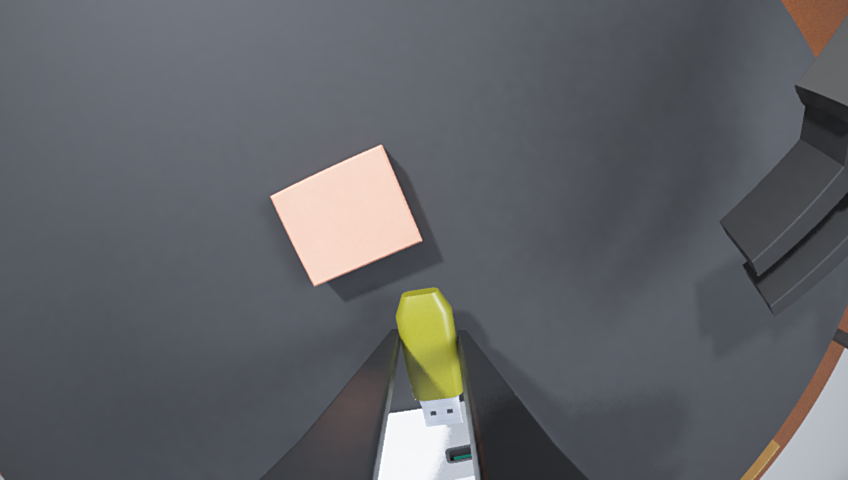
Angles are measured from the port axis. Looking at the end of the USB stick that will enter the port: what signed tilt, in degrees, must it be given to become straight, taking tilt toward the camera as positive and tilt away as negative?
-6°

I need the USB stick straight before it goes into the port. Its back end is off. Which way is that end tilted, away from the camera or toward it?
Away from the camera.

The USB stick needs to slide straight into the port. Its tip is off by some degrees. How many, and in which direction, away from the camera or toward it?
6 degrees, toward the camera.

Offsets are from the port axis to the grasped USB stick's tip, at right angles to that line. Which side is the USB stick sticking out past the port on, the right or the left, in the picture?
left

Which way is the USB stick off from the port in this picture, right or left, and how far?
Left, 6.2 mm

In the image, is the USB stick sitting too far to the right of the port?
No

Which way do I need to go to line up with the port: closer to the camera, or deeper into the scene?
Closer to the camera.

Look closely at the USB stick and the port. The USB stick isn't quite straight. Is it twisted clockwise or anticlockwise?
clockwise

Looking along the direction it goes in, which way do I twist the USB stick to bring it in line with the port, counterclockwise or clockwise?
Twist it 6° counterclockwise.
